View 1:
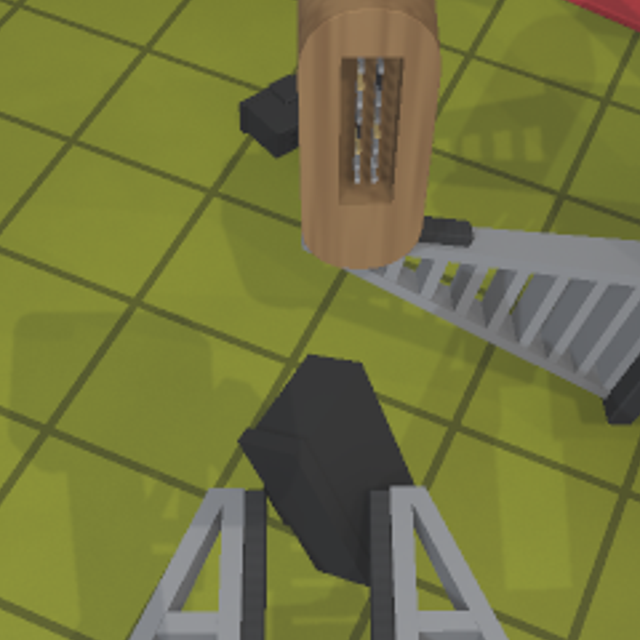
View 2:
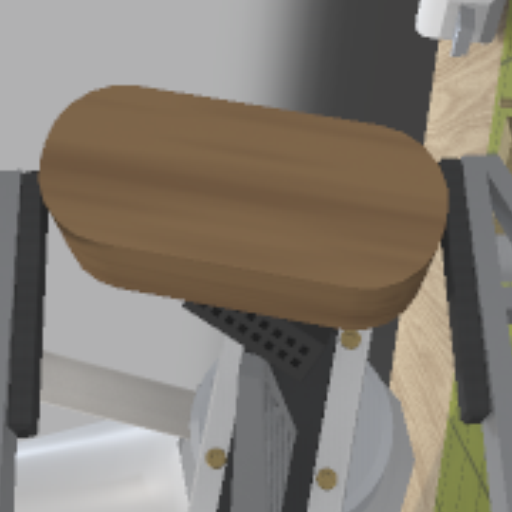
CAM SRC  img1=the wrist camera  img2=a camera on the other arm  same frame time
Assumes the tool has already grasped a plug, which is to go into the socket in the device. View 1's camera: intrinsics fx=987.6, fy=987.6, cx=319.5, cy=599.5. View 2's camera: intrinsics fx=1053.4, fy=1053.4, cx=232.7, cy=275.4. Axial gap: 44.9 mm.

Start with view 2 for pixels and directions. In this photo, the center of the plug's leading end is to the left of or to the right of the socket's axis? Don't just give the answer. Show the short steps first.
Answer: Leading end at [253, 326], socket at [215, 233]
Gap along the axis ≈ 44.9 mm
Pushed straight in, it lands at [246, 226]
Its miss has a component of 31.7 px to the right
Scale that way ≈ 8.42 px/mm
Offset = 31.7 / 8.42 = 3.8 mm
Final answer: Right
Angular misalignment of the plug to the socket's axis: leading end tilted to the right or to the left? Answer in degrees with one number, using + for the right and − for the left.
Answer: -10
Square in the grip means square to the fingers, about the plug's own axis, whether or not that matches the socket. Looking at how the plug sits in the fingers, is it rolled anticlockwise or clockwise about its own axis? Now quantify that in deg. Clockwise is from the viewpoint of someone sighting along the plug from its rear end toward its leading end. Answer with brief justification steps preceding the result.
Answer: Across its leading end, its midline runs from [192, 287] to [314, 365]
Square in the fingers, that would run from [183, 314] to [324, 339]
So it's rolled about 24° anticlockwise
Final answer: Anticlockwise, 24 deg
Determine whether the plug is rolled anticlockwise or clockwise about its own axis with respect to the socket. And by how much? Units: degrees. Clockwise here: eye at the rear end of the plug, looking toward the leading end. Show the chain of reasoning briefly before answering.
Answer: Across its leading end, its midline runs from [192, 287] to [314, 365]
Matched to the socket, that would run from [183, 313] to [324, 339]
So it's rolled about 23° anticlockwise
Final answer: Anticlockwise, 23 deg
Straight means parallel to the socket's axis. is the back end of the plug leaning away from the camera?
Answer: yes
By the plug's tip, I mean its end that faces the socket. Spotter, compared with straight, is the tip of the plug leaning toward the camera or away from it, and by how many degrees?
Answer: Toward the camera, 30°
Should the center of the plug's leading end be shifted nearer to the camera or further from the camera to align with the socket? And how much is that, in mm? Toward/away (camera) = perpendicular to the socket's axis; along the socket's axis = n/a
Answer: Nearer, 0.4 mm
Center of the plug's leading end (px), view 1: [368, 426]
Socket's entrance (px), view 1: [368, 136]
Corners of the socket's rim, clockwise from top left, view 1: [340, 57], [404, 57], [392, 204], [337, 205]
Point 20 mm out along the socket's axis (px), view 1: [374, 248]
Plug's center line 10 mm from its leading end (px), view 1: [326, 489]
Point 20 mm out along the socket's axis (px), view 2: [223, 284]
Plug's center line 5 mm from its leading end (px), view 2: [257, 318]
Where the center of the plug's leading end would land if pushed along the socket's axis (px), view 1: [356, 158]
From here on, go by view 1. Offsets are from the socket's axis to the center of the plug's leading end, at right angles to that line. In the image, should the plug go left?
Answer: No
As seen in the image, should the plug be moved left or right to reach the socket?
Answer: Right
